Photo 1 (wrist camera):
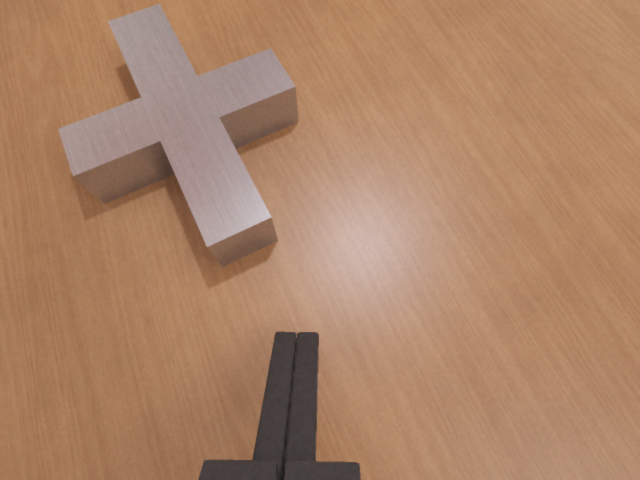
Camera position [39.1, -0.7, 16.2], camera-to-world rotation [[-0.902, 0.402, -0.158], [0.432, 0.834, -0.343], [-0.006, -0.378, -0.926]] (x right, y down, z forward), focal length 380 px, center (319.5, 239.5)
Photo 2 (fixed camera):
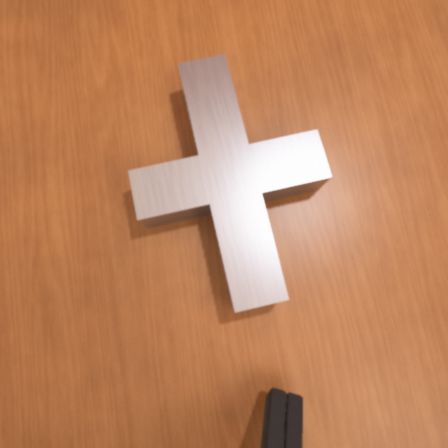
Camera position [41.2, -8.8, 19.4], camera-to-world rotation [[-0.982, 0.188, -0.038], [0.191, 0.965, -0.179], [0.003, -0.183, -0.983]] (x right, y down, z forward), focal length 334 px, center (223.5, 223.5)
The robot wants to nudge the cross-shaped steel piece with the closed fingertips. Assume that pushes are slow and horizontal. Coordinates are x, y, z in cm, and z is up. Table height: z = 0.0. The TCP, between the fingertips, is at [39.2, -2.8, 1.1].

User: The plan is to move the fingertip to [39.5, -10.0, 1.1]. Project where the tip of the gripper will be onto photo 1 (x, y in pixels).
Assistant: [226, 196]

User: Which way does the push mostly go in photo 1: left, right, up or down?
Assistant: up

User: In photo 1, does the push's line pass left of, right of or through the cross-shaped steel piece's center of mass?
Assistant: Through it

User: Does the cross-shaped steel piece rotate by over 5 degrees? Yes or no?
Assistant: No
